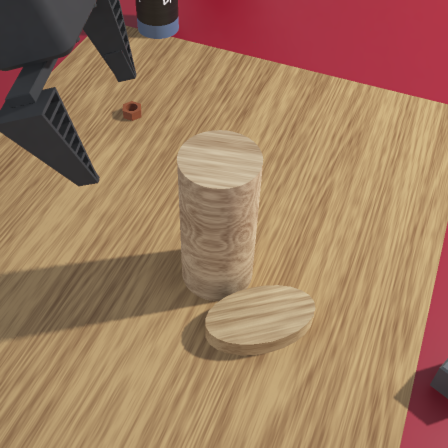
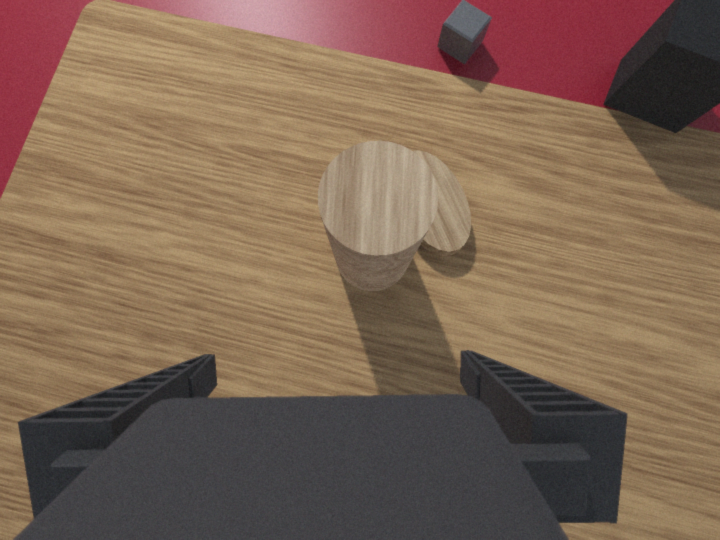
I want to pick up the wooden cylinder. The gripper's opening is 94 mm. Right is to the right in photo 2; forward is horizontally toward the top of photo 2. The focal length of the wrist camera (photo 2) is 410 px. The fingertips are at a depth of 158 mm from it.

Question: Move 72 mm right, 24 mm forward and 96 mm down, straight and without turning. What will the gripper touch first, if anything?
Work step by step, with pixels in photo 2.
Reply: Path of the gripper's tip: (338, 367) to (463, 321)
Height above the table: 113 mm to 17 mm
Nothing is in the way.
Answer: Nothing

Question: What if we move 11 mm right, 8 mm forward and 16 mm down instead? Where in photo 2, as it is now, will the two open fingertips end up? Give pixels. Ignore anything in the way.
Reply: (256, 348) and (475, 345)

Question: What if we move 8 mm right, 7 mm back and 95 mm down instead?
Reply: (284, 371) and (438, 369)

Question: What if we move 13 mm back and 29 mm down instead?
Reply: (237, 394) and (446, 391)

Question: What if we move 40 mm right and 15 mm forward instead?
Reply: (321, 330) and (561, 327)

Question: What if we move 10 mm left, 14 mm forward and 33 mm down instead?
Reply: (221, 334) and (421, 331)

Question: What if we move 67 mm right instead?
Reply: (390, 369) and (635, 366)

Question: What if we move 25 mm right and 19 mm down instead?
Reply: (289, 367) and (507, 363)

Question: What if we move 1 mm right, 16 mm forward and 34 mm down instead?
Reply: (245, 330) and (443, 327)
